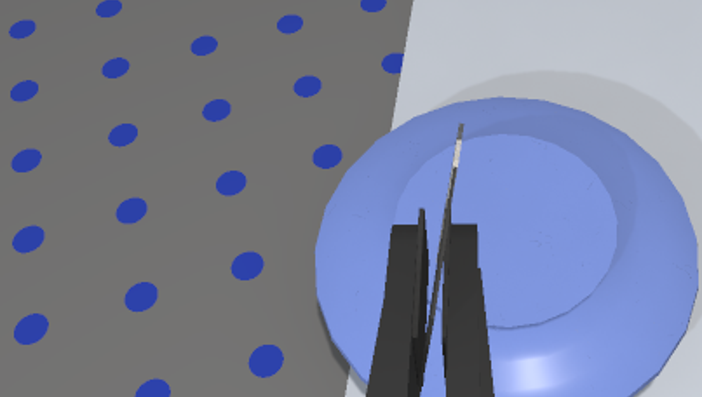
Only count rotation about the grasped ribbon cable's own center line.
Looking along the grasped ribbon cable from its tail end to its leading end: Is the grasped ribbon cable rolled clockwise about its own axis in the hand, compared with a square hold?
Yes
